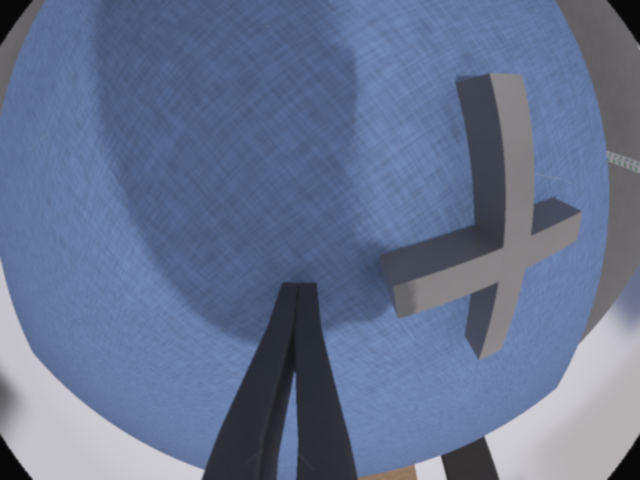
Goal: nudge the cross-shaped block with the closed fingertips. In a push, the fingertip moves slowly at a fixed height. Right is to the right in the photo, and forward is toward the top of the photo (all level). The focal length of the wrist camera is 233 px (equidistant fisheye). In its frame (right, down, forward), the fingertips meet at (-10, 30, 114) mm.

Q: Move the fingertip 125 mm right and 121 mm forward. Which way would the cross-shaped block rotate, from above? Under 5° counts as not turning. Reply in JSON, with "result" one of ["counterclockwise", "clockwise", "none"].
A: {"result": "clockwise"}

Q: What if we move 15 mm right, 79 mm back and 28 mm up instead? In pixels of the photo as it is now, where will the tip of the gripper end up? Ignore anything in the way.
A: (328, 414)

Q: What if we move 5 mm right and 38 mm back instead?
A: (311, 347)
